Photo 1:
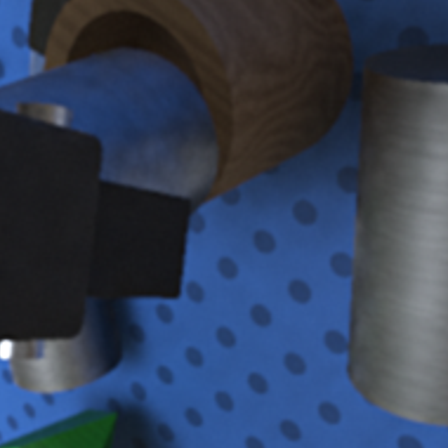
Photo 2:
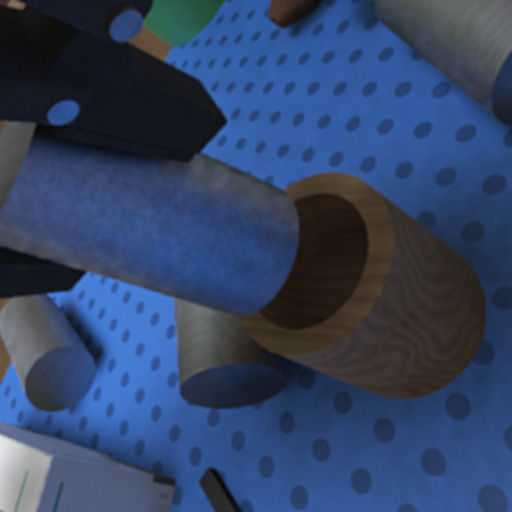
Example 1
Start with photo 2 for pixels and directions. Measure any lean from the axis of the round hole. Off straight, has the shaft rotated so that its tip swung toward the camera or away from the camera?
Toward the camera

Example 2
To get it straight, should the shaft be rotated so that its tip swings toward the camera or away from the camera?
Away from the camera

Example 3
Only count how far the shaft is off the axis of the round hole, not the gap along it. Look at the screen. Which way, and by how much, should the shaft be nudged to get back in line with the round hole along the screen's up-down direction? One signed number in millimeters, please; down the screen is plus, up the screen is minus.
-4.1 mm

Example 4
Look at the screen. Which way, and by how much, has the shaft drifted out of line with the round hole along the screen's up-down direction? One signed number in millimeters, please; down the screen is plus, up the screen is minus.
+4.1 mm

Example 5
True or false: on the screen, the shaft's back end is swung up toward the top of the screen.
False

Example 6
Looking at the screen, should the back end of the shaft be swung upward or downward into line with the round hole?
upward

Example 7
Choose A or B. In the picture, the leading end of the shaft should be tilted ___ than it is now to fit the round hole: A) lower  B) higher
A

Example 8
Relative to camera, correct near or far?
Near

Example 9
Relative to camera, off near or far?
Far
